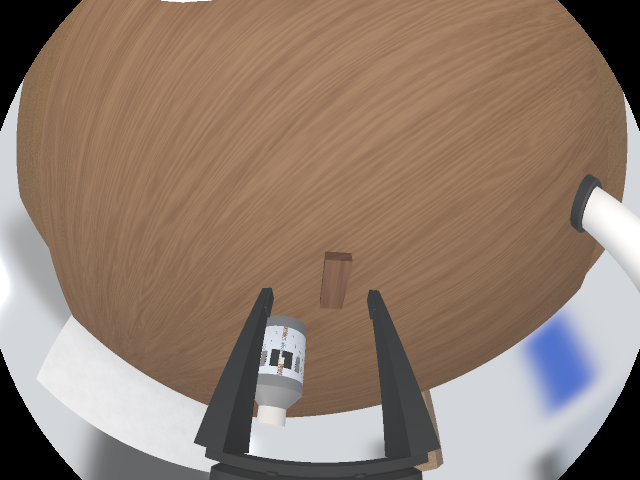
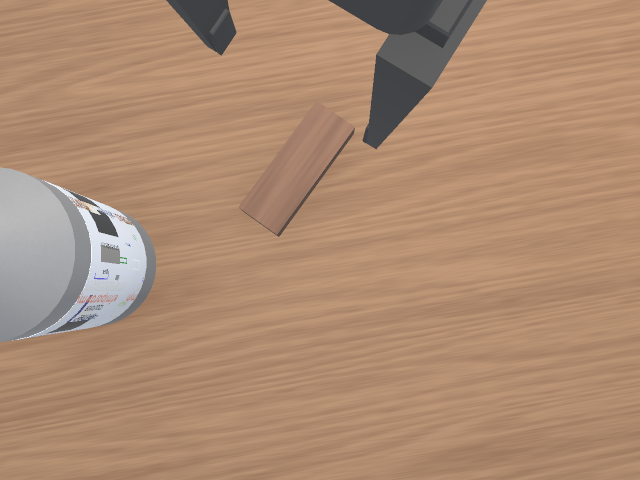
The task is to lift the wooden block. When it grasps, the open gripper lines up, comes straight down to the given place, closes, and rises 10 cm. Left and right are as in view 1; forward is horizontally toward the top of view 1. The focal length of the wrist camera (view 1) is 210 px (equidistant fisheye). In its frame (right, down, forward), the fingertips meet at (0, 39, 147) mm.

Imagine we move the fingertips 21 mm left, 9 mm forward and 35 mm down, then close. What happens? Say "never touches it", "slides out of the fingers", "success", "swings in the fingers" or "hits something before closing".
hits something before closing

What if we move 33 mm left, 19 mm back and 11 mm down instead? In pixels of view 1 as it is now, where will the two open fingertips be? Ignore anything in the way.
(242, 296) and (322, 300)

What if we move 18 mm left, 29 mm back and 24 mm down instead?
(263, 293) and (339, 296)

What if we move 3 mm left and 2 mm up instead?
(268, 294) and (363, 296)

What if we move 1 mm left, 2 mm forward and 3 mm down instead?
(272, 288) and (366, 290)
